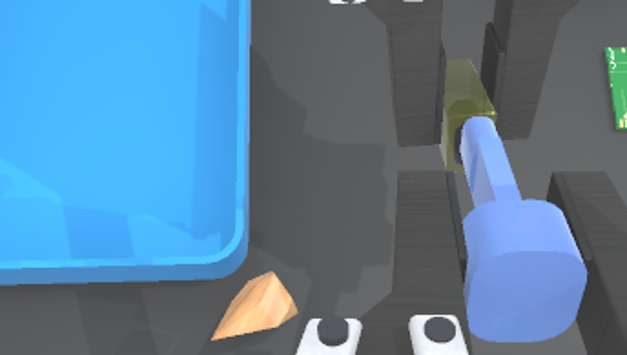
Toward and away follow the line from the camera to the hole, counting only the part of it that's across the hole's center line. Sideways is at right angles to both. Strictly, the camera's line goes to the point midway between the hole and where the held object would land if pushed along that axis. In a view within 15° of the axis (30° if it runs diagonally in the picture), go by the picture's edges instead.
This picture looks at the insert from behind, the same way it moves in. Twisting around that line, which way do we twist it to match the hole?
Counterclockwise.
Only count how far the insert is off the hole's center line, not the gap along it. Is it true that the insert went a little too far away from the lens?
No
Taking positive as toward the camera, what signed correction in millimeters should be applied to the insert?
-3.4 mm
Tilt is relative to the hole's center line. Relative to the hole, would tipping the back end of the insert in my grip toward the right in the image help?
Yes
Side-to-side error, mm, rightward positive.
1.7 mm
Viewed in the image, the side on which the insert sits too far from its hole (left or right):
Right
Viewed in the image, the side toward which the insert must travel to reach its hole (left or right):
Left
